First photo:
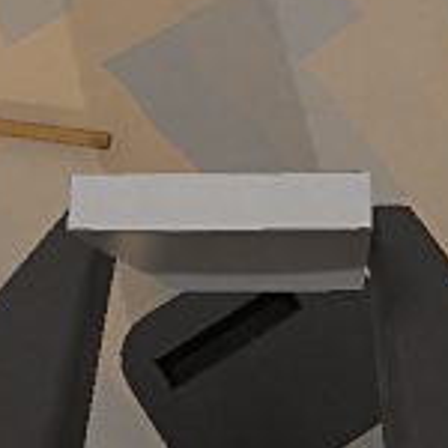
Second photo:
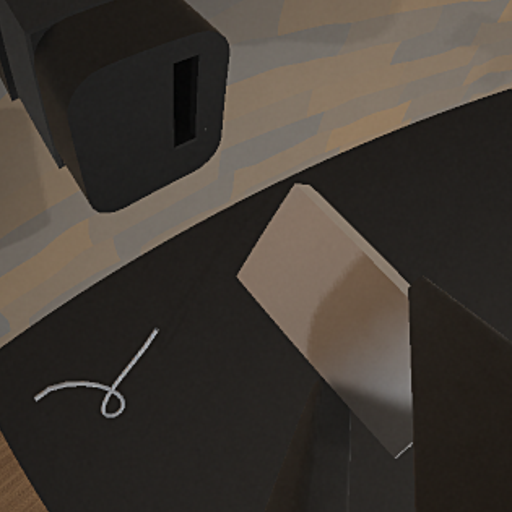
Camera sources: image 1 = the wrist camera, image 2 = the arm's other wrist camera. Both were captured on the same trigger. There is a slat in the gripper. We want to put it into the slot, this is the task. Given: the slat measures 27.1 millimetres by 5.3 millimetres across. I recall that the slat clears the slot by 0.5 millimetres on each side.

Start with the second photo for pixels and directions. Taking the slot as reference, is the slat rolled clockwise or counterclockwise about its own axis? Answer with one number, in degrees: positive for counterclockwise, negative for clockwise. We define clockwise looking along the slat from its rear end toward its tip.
-33.4
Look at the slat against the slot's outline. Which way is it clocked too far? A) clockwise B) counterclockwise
A
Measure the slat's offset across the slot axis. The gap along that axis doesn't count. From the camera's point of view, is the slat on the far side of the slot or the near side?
The far side
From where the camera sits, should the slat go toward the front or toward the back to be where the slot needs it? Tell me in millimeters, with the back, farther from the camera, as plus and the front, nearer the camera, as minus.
-7 mm
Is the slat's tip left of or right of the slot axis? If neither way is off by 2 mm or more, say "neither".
Left
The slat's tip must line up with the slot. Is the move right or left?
Right
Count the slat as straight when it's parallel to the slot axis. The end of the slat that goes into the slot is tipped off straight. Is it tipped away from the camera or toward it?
away
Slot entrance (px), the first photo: [229, 333]
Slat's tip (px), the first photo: [269, 273]
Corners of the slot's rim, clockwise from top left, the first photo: [155, 358], [283, 278], [302, 306], [174, 387]
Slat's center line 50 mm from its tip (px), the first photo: [224, 213]
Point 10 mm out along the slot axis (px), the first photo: [226, 326]
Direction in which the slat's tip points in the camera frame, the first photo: [0.07, 0.32, 0.95]
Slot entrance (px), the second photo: [186, 104]
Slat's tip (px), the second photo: [271, 231]
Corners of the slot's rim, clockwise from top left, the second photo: [175, 64], [200, 55], [196, 139], [176, 148]
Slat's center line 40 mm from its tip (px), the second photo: [389, 359]
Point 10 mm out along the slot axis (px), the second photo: [207, 128]
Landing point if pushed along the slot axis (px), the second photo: [185, 129]
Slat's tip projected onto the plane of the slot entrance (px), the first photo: [269, 310]
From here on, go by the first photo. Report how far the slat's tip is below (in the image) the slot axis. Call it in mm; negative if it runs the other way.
-4
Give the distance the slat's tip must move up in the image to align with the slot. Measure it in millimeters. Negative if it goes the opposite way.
-4
